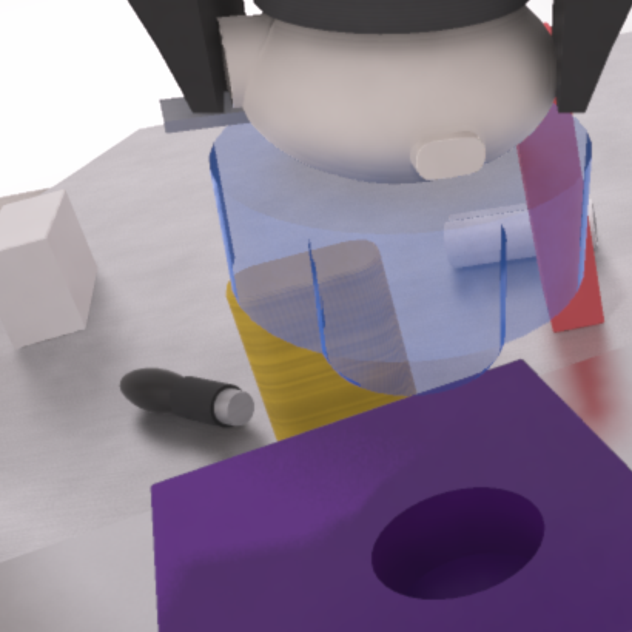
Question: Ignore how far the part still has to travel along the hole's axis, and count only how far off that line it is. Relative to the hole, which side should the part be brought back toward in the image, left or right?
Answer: Left
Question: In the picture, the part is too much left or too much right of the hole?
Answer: Too much right
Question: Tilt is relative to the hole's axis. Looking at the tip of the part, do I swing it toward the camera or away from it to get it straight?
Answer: Toward
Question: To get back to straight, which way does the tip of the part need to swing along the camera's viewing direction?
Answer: Toward the camera
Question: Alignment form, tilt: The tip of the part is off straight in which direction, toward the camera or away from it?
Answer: The tip is off straight by 11.3° away from the camera.
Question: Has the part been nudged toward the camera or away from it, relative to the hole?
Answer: Away from it
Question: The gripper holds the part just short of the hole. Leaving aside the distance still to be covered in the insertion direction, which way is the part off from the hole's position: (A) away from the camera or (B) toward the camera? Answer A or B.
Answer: A
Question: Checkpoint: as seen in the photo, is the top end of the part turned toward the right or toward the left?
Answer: right
